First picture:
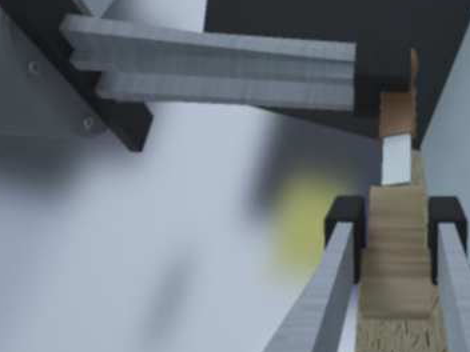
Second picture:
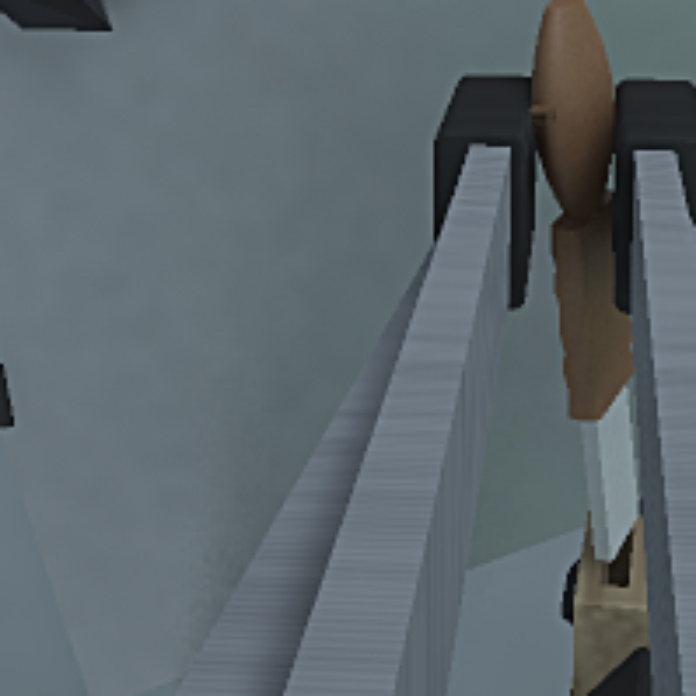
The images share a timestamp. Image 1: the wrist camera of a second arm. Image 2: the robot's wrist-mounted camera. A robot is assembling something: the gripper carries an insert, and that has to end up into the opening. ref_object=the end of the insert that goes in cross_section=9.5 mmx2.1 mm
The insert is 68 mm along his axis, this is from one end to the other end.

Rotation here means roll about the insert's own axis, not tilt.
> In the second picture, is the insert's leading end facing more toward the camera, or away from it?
away
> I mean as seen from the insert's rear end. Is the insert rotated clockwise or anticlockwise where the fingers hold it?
clockwise
